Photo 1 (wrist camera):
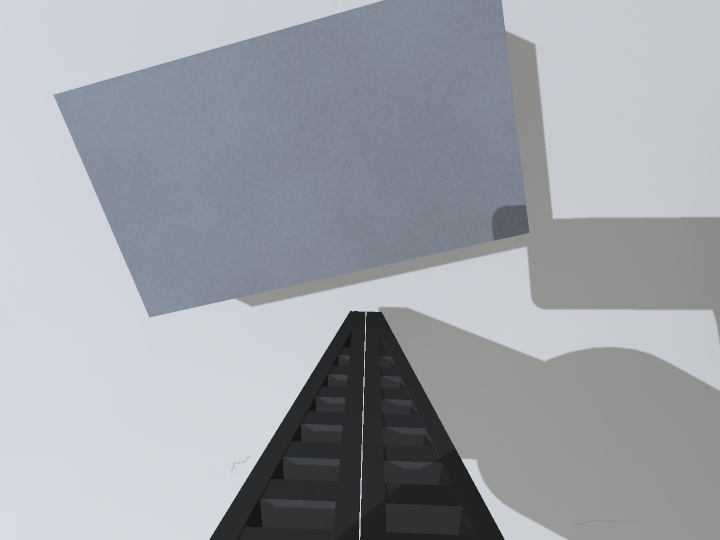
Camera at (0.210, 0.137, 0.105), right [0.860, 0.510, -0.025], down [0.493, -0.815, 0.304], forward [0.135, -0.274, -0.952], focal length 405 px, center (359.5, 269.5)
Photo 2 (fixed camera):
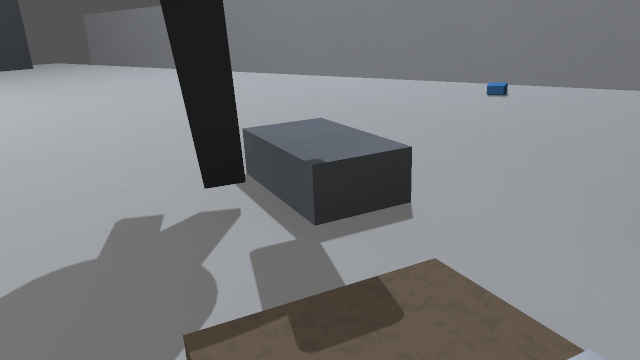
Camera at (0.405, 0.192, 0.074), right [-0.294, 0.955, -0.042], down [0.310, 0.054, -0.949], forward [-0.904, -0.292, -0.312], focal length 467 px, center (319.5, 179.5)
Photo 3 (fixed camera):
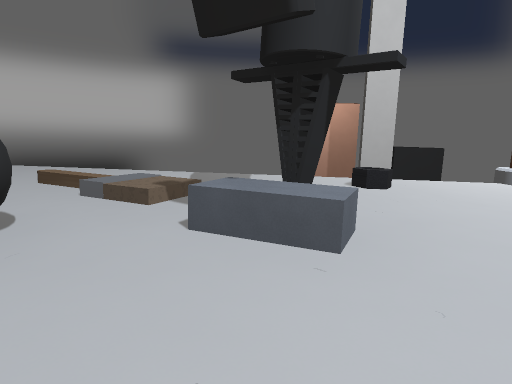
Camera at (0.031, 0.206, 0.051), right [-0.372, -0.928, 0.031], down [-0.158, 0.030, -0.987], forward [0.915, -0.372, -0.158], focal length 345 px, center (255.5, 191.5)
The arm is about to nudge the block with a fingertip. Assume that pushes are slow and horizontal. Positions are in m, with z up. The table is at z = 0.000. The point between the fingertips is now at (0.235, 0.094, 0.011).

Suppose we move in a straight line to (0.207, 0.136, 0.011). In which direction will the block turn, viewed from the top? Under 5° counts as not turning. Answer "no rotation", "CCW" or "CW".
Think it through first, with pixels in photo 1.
The push goes from (365, 341) to (357, 134).
In photo 1, it goes mostly up.
The center of mass is at (309, 162).
The push's line passes right of the center of mass.
Pushing up, right of the center of mass, turns it counterclockwise.
Answer: CCW
